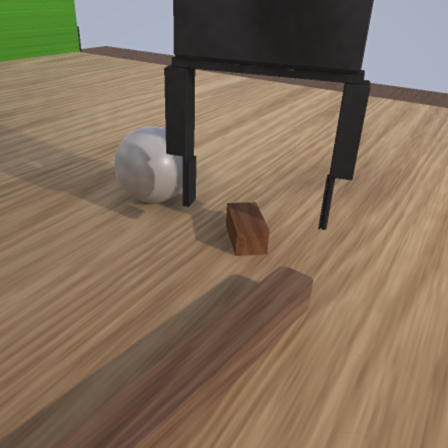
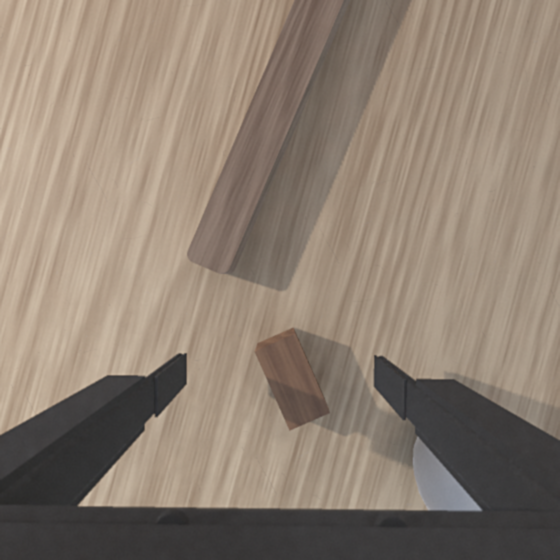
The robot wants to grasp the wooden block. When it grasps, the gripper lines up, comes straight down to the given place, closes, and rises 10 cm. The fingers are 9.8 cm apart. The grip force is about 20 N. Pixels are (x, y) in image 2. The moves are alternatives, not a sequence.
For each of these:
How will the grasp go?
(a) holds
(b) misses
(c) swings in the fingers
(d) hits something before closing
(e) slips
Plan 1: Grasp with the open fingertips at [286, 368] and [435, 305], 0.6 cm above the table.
d
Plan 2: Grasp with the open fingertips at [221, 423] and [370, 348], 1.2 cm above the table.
a
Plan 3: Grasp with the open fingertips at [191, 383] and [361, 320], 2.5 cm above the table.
b
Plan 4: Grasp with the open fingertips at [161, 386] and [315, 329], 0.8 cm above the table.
e
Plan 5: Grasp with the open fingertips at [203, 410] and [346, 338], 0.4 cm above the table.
a
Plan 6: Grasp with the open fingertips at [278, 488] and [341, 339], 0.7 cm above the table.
e
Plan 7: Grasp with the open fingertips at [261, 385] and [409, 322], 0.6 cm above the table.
a
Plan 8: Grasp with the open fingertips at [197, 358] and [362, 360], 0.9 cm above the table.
a
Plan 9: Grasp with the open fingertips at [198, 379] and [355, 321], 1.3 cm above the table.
a
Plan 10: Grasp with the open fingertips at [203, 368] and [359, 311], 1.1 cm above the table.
a
